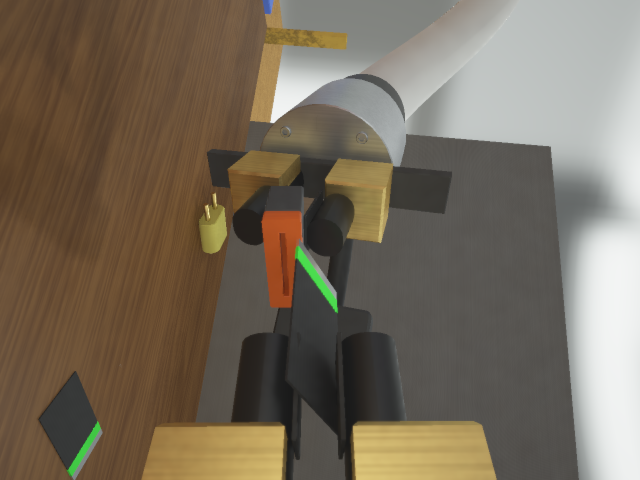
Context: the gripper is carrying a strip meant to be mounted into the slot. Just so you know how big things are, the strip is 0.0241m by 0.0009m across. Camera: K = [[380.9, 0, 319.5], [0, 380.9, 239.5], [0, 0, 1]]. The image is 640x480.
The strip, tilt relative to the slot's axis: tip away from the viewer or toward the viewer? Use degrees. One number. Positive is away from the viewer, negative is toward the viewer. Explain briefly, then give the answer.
Tip at [317, 267]
30 mm back along its center line: [317, 339]
If it were straight, that would be at [317, 339]
The difference has a component of 0.0 px away from the viewer
At about 2.81 px/mm, that's 0.0 / 2.81 = 0.0 mm
Its back end leans asin(0.0 / 30) = 0° that way
Answer: 0
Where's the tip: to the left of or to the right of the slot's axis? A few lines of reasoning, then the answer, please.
Tip at [317, 267], slot at [284, 266]
Gap along the axis ≈ 0.7 mm
Pushed straight in, it lands at [317, 265]
Its miss has a component of 32.9 px to the right
Scale that way ≈ 3.15 px/mm
Offset = 32.9 / 3.15 = 10.4 mm
Answer: Right
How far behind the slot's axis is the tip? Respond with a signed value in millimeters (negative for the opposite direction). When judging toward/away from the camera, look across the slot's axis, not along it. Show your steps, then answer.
Tip at [317, 267], slot at [284, 266]
Gap along the axis ≈ 0.7 mm
Pushed straight in, it lands at [317, 265]
Its miss has a component of 2.9 px toward the viewer
Scale that way ≈ 2.53 px/mm
Offset = 2.9 / 2.53 = 1.1 mm
Answer: -1.1
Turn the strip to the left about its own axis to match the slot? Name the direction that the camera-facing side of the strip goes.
No
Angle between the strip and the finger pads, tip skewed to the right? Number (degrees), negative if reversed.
0
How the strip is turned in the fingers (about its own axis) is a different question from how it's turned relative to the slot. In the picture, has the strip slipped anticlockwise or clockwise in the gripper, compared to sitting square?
anticlockwise
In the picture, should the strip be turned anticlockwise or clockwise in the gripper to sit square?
clockwise
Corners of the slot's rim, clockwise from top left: [279, 233], [284, 233], [288, 296], [283, 296]
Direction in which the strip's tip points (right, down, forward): [0.00, -0.54, 0.84]
